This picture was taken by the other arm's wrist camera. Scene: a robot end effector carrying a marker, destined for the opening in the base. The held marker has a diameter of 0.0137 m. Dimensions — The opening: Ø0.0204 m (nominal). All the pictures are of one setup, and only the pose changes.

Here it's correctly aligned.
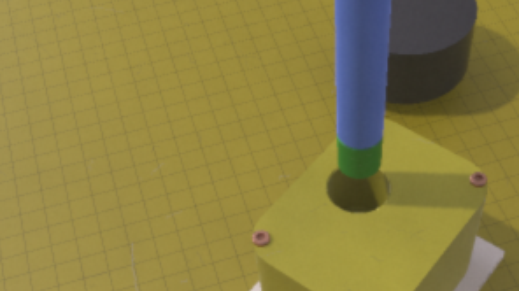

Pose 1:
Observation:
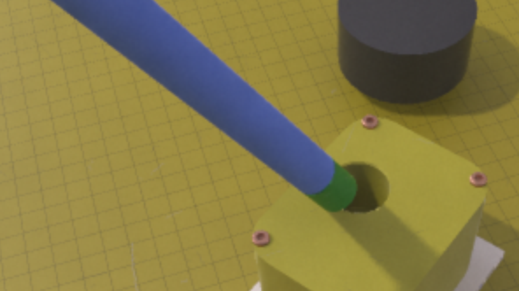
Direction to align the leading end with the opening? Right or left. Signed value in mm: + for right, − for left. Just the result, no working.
6
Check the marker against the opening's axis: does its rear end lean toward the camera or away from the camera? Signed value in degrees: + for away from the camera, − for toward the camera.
-10
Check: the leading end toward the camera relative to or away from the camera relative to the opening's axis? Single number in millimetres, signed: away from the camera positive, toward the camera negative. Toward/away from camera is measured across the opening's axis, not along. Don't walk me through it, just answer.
-6
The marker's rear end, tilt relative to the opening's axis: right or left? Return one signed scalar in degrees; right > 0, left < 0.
-29
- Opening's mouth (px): (358, 186)
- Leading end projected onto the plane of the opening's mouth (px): (339, 202)

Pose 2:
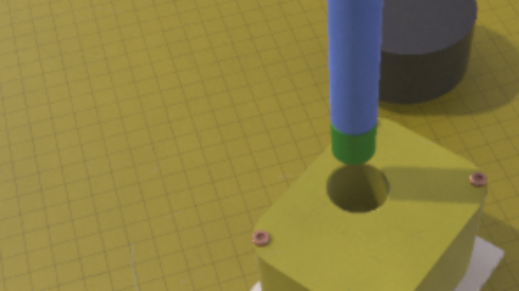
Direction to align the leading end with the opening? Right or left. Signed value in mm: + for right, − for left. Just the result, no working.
2
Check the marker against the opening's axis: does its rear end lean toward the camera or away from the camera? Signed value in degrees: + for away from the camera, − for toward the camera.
0
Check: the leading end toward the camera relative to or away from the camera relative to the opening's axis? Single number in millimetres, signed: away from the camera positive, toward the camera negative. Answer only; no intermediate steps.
2
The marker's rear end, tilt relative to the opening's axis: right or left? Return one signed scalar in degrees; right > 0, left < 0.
0
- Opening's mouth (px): (358, 186)
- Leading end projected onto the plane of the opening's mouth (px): (353, 181)
